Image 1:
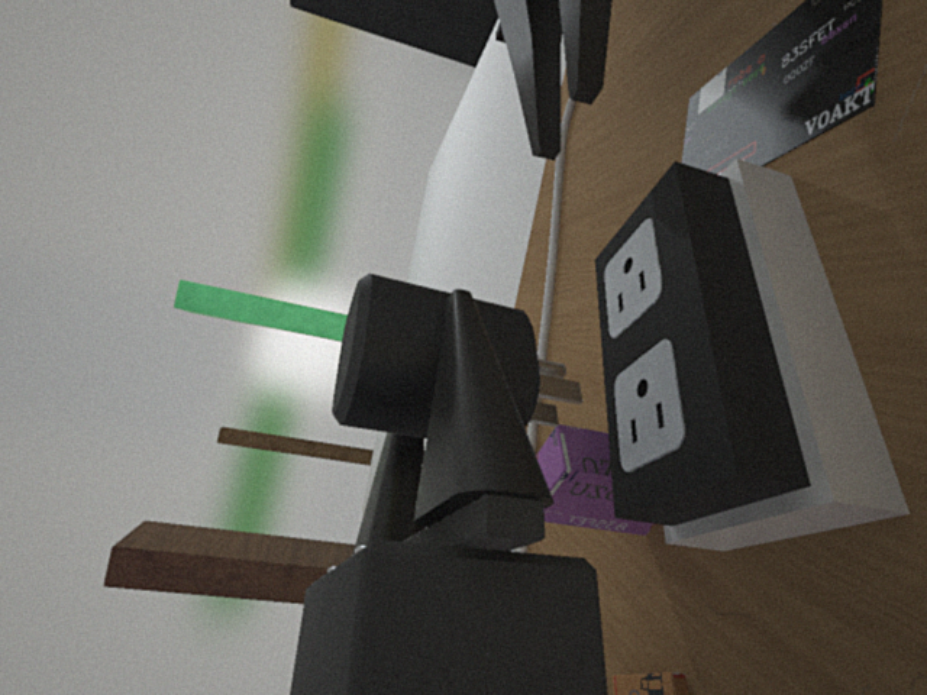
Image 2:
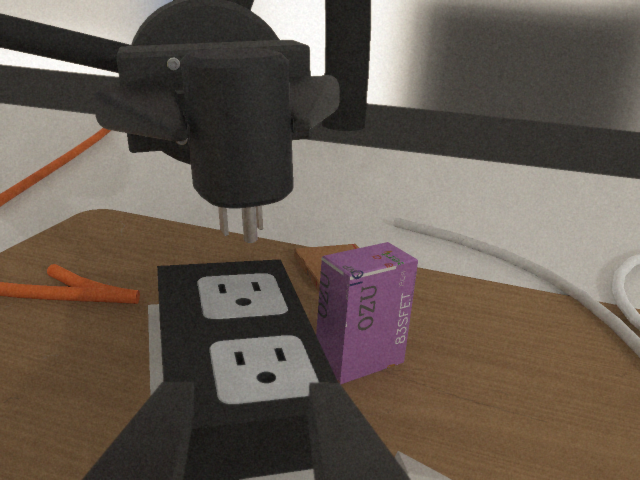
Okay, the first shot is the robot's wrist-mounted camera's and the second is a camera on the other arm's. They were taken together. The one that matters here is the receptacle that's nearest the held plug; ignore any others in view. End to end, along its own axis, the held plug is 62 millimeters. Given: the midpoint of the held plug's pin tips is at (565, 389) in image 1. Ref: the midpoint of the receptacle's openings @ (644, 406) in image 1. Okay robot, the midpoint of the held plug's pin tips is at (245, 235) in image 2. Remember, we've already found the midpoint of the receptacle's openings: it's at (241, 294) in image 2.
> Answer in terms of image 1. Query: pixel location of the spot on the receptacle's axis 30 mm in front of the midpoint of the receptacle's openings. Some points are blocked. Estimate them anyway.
(548, 387)
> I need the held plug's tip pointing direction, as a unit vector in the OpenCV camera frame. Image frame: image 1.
[0.93, 0.19, 0.30]
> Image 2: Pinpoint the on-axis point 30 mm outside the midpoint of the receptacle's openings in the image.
(242, 218)
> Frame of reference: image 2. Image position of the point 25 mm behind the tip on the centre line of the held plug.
(241, 166)
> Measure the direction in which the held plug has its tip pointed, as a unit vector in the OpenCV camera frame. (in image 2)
[0.02, 0.92, 0.38]
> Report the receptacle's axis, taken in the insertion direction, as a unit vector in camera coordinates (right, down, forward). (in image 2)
[-0.06, 0.92, 0.40]
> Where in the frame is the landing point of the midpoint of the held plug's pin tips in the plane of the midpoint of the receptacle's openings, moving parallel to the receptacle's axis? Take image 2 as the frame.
(244, 295)
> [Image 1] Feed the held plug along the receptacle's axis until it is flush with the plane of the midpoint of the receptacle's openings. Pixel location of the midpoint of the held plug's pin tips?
(641, 404)
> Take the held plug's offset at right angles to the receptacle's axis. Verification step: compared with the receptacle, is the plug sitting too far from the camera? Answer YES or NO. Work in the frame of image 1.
YES
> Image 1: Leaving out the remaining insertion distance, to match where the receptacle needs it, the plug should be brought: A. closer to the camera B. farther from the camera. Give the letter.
A
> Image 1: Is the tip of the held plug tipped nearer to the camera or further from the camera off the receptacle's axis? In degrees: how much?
5 deg further
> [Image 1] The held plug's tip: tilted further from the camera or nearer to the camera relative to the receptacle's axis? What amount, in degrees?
5 deg further
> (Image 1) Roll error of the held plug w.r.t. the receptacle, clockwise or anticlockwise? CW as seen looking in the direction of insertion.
Anticlockwise
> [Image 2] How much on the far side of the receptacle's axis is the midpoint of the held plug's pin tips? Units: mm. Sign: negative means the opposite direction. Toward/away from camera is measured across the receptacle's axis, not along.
-1
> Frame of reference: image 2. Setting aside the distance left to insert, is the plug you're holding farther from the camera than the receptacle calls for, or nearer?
Nearer
